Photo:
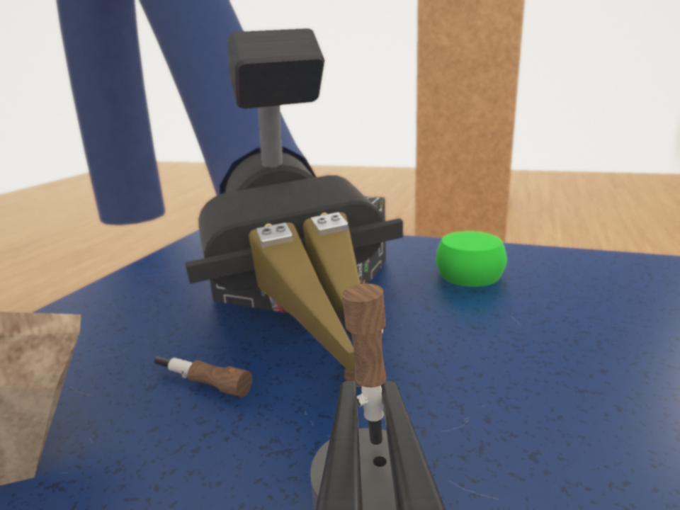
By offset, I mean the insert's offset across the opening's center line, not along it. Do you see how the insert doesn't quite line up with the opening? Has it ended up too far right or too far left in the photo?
It's ended up too far left.
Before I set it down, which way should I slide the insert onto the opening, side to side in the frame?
Right
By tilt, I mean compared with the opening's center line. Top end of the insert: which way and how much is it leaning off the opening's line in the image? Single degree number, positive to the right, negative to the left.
-3°
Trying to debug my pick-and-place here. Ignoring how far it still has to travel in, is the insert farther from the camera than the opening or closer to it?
Farther
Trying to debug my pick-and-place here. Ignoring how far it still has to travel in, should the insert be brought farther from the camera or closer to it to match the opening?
Closer
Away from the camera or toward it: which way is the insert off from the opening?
away
